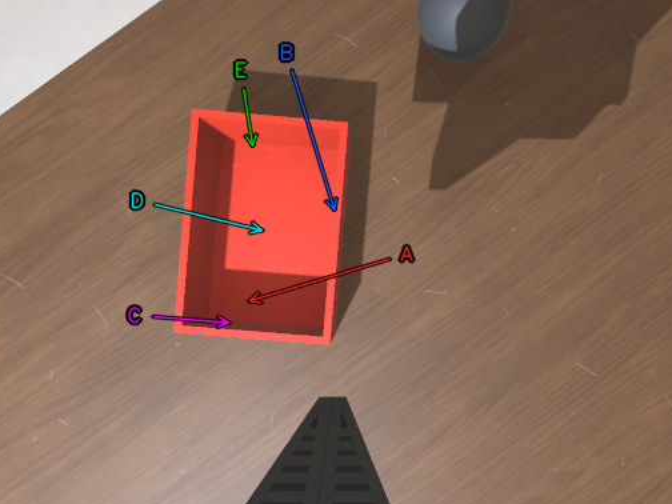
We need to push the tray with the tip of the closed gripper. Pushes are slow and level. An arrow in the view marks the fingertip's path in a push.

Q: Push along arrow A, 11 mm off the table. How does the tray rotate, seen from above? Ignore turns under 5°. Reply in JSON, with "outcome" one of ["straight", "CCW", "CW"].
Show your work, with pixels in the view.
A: The push goes from (390, 259) to (249, 300).
In the view, it goes mostly left.
The center of mass is at (271, 232).
The push's line passes below the center of mass.
Pushing left, below the center of mass, turns it clockwise.
Answer: {"outcome": "CW"}
